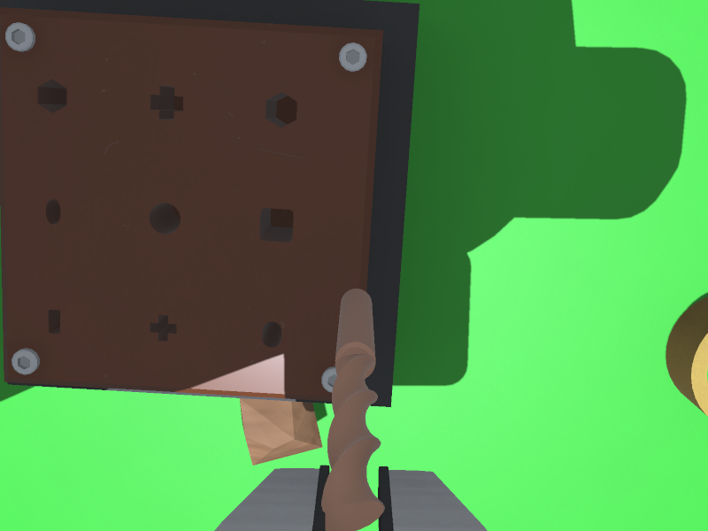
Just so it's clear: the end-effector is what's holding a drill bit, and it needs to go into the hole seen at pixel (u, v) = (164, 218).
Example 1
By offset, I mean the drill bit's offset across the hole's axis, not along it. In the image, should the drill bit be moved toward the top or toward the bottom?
Top
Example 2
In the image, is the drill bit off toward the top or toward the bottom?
Bottom
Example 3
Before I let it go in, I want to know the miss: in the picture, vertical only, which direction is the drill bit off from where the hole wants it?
Down
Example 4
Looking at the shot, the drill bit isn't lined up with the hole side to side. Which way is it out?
Right
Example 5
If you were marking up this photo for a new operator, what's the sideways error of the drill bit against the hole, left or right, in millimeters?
Right, 38.2 mm
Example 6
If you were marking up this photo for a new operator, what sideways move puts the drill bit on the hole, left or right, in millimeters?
Left, 38.2 mm
